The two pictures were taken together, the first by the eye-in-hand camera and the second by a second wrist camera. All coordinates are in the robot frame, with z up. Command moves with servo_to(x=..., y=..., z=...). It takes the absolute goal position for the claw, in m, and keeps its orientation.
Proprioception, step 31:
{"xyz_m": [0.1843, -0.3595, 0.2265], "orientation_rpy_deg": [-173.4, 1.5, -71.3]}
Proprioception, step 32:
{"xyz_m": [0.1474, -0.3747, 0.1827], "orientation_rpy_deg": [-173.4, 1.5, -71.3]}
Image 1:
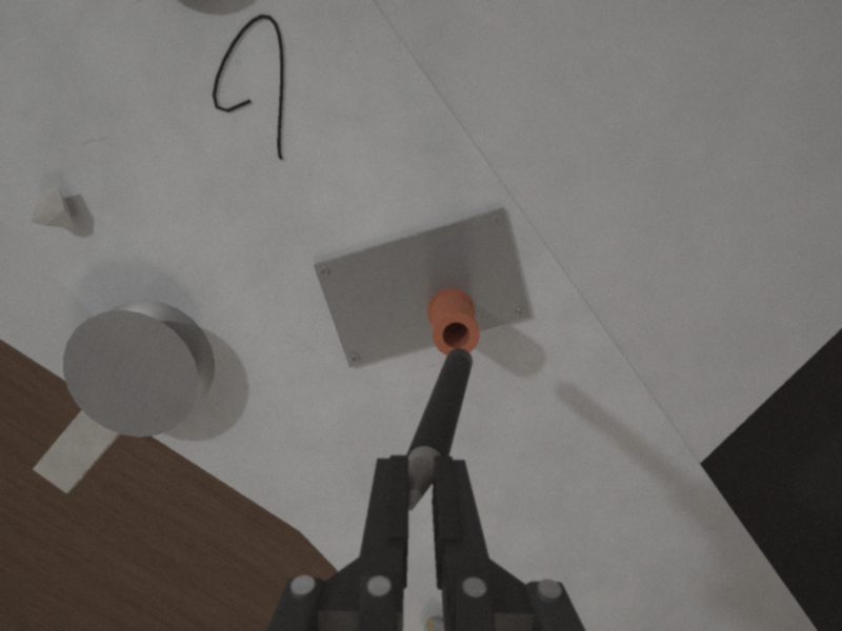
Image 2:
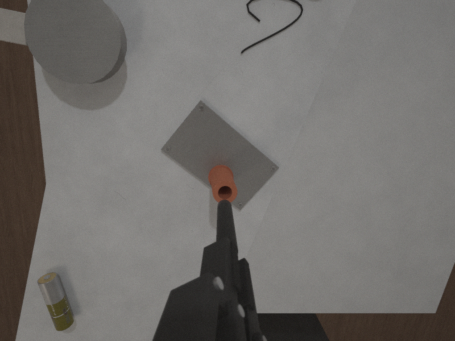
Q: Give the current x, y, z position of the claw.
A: [0.1474, -0.3747, 0.1827]

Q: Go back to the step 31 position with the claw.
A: servo_to(x=0.1843, y=-0.3595, z=0.2265)

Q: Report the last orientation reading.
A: [-173.4, 1.5, -71.3]
